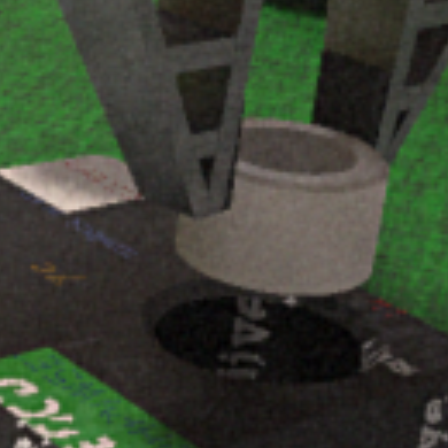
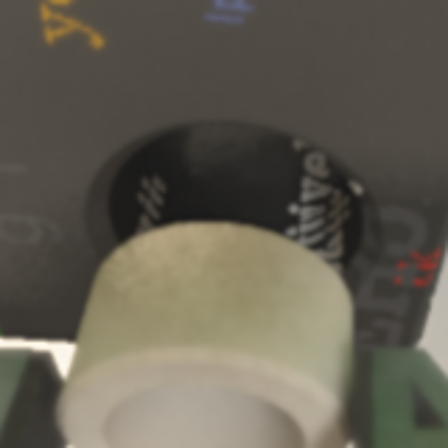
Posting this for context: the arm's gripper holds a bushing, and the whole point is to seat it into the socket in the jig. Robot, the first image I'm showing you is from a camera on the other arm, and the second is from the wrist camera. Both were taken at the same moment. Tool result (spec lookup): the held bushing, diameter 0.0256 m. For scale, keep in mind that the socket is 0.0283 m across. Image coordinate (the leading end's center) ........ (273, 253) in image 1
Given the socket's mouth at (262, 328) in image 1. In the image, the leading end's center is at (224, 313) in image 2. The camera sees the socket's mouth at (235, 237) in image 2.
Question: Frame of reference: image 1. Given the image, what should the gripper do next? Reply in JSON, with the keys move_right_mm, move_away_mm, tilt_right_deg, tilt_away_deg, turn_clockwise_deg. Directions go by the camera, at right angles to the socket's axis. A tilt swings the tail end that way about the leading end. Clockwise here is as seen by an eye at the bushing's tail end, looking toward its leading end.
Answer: {"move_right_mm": 0.0, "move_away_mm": 0.0, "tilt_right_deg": 0, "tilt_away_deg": 0, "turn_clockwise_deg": 0}
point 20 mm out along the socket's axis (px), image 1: (283, 185)
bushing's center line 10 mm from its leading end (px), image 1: (284, 181)
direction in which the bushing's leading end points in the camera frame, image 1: [-0.12, 0.90, 0.42]
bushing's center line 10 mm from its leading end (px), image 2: (211, 399)
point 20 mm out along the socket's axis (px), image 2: (212, 394)
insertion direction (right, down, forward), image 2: [-0.01, -0.71, 0.71]
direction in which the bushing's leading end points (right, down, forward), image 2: [-0.01, -0.71, 0.71]
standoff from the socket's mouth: 11 mm
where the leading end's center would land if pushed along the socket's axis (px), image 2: (235, 237)
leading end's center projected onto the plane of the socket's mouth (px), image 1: (262, 328)
